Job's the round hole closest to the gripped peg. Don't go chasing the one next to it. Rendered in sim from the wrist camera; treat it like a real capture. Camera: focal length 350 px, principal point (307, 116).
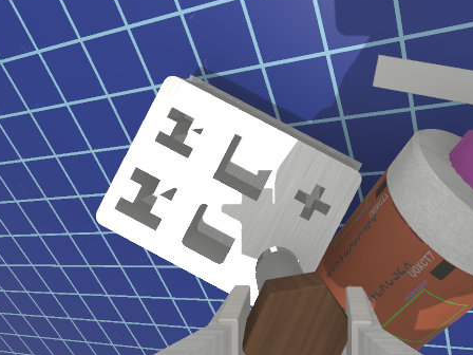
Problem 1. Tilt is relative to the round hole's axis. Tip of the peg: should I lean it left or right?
Right.
